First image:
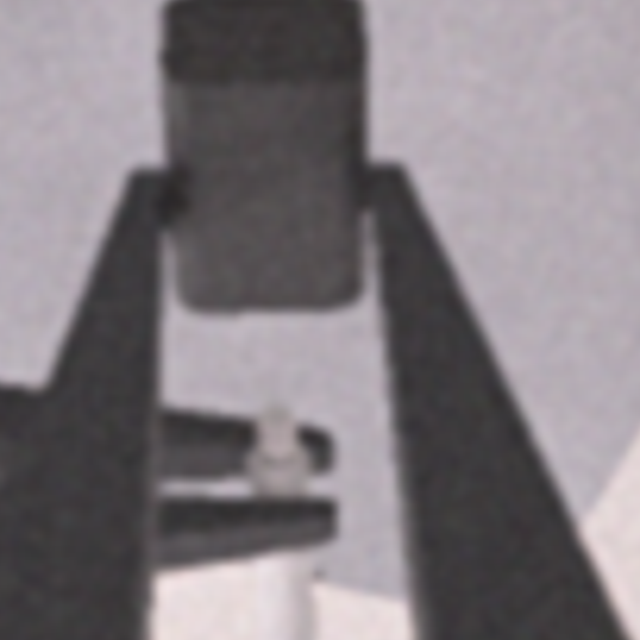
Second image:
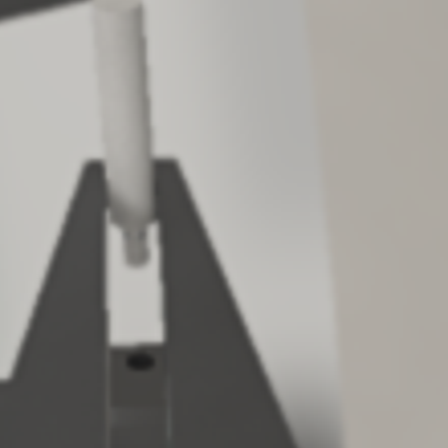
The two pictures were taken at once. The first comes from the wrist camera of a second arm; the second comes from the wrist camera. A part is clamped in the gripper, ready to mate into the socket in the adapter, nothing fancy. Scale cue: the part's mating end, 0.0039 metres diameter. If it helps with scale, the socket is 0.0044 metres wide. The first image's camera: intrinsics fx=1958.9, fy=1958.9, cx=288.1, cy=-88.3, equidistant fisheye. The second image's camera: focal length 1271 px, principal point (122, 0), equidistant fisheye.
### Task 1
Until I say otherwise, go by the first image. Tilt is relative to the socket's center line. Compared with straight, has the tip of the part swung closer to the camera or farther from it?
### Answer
farther
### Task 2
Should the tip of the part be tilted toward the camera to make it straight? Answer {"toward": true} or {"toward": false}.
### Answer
{"toward": true}
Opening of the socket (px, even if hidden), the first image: (300, 272)
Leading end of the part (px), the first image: (276, 416)
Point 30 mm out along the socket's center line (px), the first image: (302, 463)
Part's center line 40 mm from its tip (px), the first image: (288, 634)
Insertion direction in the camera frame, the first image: [-0.01, -0.82, -0.57]
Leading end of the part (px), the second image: (137, 260)
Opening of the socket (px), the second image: (140, 361)
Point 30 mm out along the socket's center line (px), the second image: (134, 204)
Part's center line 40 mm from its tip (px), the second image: (117, 9)
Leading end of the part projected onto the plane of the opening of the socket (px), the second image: (141, 372)
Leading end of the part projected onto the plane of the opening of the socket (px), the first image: (272, 273)
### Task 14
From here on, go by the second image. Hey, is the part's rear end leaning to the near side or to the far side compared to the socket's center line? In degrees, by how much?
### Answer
Far side, 1.2°
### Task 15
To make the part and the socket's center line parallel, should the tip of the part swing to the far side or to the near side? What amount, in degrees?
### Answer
Far side, 1.2°
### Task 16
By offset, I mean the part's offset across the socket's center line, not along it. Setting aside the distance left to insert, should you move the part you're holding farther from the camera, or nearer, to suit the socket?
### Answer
Farther
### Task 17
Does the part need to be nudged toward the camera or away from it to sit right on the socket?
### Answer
Away from it
